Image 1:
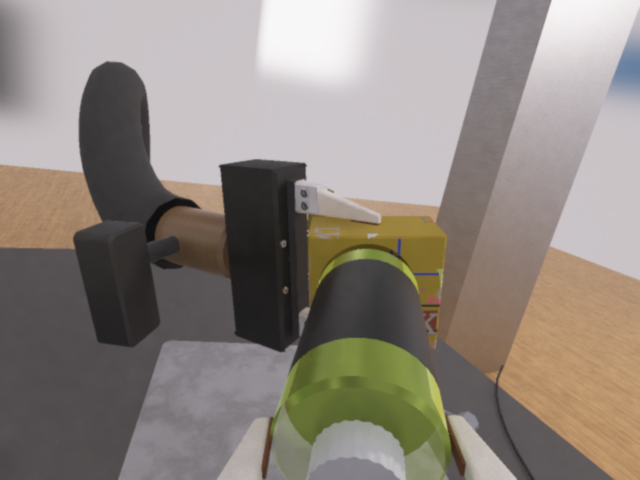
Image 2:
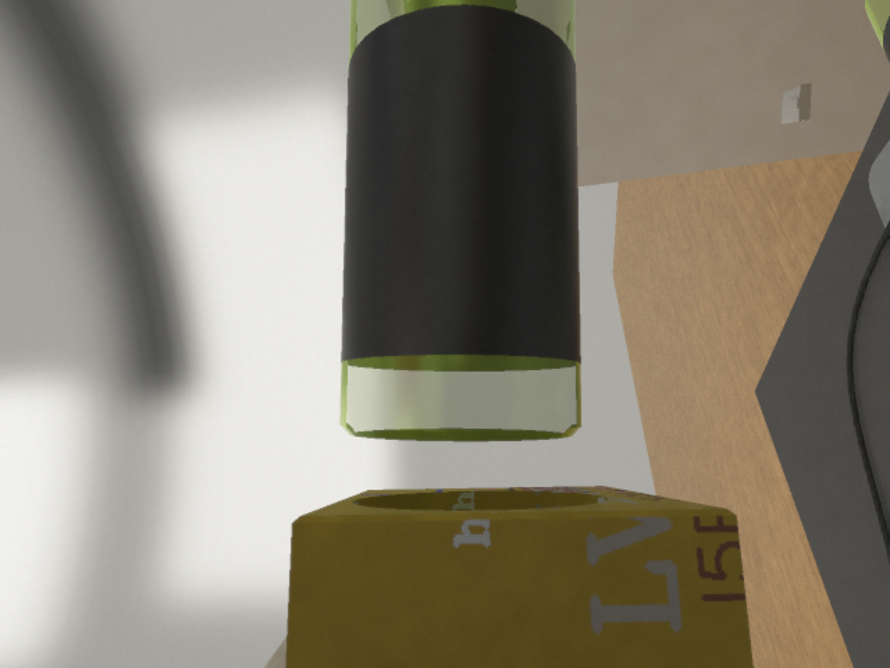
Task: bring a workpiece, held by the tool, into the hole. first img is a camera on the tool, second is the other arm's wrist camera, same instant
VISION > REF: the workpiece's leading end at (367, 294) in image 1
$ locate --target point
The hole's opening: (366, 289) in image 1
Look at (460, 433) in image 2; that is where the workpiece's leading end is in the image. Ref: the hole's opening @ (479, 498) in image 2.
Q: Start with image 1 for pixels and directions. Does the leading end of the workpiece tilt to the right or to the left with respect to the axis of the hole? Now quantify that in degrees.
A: Right, 6°

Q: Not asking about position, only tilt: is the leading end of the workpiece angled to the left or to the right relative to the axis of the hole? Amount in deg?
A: Right, 6°

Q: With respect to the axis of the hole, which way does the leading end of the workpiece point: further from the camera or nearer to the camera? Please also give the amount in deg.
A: 0°

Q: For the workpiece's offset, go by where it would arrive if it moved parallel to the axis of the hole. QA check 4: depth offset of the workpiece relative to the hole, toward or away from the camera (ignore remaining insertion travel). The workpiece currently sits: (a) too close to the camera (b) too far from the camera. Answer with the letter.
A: a
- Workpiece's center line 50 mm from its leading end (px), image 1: (364, 349)
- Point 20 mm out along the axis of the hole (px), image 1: (369, 306)
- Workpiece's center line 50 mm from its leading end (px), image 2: (461, 214)
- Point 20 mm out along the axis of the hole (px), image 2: (477, 406)
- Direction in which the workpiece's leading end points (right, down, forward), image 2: [0.00, 1.00, -0.09]
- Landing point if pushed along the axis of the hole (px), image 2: (461, 498)
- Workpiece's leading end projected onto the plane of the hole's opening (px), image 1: (365, 283)
